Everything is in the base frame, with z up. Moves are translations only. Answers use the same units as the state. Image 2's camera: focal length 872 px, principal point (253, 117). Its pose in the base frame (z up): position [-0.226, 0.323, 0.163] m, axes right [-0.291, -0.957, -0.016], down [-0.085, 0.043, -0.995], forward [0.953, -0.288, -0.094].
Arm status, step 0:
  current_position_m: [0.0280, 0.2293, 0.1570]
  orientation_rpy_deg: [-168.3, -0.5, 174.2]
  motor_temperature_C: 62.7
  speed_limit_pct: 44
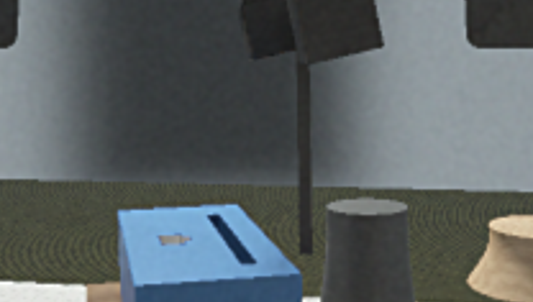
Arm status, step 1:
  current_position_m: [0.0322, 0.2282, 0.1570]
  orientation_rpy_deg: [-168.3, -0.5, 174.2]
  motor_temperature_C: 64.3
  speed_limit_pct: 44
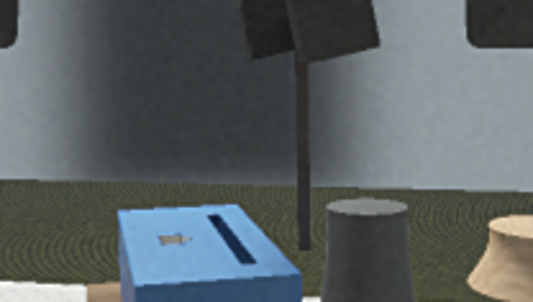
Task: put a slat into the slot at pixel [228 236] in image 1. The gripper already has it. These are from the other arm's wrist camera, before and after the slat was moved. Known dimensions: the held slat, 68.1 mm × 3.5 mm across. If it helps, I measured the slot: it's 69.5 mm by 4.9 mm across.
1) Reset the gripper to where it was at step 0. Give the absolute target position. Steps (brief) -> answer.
Now at [0.0322, 0.2282, 0.1570]
Move by [-0.0042, 0.0011, 0.0000]
x: 0.0322 - 0.0042 = 0.0280
y: 0.2282 + 0.0011 = 0.2293
z: 0.1570 + 0.0000 = 0.1570
Answer: [0.0280, 0.2293, 0.1570]
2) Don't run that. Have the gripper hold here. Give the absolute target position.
[0.0322, 0.2282, 0.1570]
